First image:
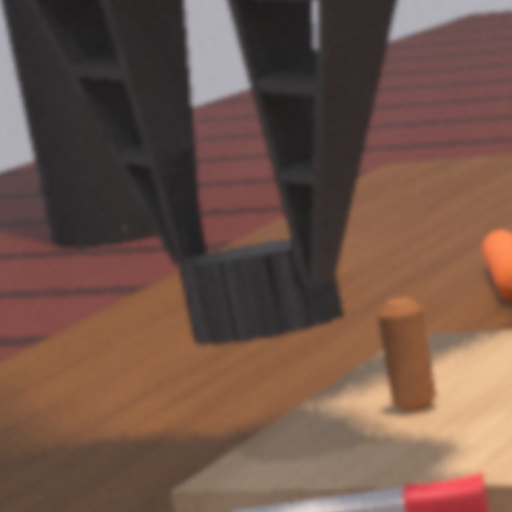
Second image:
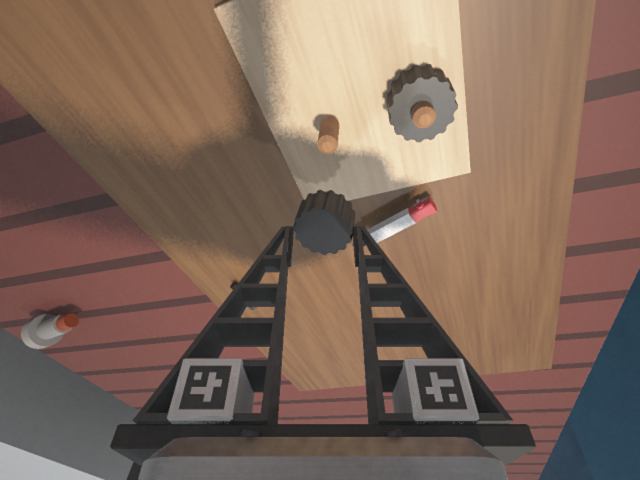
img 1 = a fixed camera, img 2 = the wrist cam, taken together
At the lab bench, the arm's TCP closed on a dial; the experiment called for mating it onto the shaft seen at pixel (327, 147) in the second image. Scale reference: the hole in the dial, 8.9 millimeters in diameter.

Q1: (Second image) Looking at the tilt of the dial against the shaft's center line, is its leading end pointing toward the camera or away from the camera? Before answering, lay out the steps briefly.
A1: Leading end at (327,213)
10 mm back along its center line: (323,226)
If it were straight, that would be at (325,228)
The difference has a component of 0.7 px toward the camera
At about 1.66 px/mm, that's 0.7 / 1.66 = 0.4 mm
Its rear end leans asin(0.4 / 10) = 2° that way, so its leading end points away from the camera
=> away
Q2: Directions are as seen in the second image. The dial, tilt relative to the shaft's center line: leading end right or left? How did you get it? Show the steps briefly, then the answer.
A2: Leading end at (327,213)
10 mm back along its center line: (323,226)
If it were straight, that would be at (325,228)
The difference has a component of 2.1 px left
At about 2.24 px/mm, that's 2.1 / 2.24 = 0.9 mm
Its rear end leans asin(0.9 / 10) = 5° that way, so its leading end points right
=> right
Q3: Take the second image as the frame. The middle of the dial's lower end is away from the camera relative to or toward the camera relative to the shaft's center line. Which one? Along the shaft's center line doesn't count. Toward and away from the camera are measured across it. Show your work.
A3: The second image: leading end at (327,213), shaft at (327,147)
The first image: leading end at (270,328), shaft at (398,301)
Let g be the gap along the axis, d the offset away from the second image's camera, and s the offset to the right in the second image
s ≈ 3.2 mm
In the second image it looks 29.7 mm out along the axis: 0.5 g + 0.87 d - 0.02 s = 29.7
In the first image it looks -1.3 mm out along the axis: 0.98 g - 0.14 d - 0.17 s = -1.3
Solving: g = 3.8 mm, d = 32.0 mm
=> away
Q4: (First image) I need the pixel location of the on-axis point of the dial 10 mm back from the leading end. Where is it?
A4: (258,272)
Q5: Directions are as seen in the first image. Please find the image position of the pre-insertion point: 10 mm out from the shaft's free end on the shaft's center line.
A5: (389,249)
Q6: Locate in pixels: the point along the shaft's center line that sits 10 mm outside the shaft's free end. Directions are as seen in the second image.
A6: (325,160)
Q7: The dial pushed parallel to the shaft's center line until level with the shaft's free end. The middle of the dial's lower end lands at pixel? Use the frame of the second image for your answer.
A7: (327,208)
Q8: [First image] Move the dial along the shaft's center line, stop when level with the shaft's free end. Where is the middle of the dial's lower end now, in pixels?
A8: (273,349)
